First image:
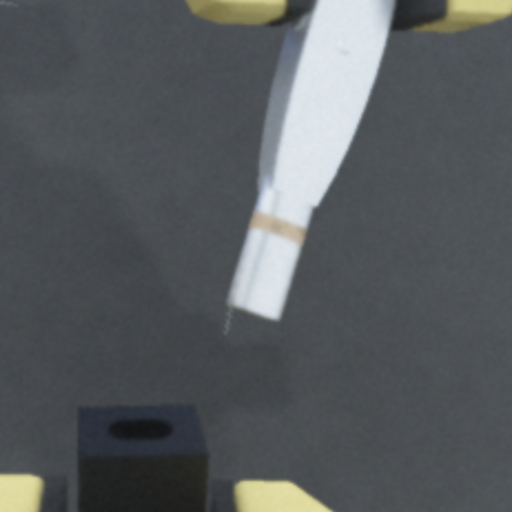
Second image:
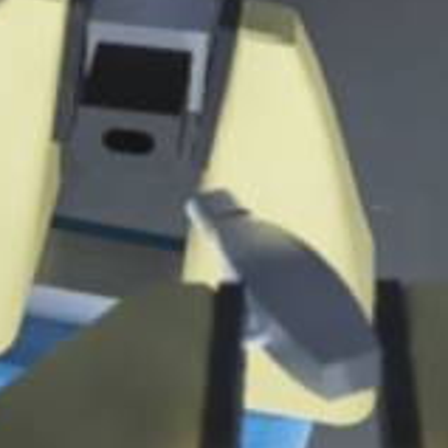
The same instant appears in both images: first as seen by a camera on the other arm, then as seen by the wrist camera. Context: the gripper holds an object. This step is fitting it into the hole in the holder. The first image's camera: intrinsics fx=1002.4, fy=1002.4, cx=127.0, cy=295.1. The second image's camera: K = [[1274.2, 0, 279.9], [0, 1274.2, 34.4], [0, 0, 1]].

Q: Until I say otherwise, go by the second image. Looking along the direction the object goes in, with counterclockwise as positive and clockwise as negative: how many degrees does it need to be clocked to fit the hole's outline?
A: -11°
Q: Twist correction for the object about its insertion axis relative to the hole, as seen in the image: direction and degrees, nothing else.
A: clockwise 11°
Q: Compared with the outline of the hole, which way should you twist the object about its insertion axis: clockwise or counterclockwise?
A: Twist it clockwise.
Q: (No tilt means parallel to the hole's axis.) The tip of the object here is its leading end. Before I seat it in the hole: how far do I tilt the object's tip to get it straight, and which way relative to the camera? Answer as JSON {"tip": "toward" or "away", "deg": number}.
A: {"tip": "toward", "deg": 29}
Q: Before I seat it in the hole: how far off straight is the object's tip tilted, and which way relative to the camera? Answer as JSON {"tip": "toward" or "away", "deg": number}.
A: {"tip": "away", "deg": 29}
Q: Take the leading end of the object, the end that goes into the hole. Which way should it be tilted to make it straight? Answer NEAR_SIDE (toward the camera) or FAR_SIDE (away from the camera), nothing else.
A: NEAR_SIDE
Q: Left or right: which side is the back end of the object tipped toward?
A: Right
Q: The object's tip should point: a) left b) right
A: b
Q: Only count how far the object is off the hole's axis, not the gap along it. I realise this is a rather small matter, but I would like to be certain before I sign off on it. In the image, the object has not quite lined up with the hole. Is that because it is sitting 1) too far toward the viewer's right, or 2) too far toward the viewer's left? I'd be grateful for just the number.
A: 1
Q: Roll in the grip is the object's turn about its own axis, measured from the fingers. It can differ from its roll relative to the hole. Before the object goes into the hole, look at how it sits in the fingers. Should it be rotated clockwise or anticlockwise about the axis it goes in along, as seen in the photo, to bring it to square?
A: It should be rotated clockwise.
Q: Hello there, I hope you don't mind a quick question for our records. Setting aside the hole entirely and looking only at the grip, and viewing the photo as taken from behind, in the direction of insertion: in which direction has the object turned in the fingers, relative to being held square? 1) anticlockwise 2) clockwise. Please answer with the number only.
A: 1
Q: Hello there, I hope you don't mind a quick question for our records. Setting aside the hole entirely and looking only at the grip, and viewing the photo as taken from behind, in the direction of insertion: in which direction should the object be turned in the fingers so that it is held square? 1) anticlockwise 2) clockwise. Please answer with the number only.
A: 2
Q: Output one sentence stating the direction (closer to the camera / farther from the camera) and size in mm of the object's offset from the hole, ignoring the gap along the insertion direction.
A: The object is 3.2 mm closer to the camera.
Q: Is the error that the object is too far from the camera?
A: No
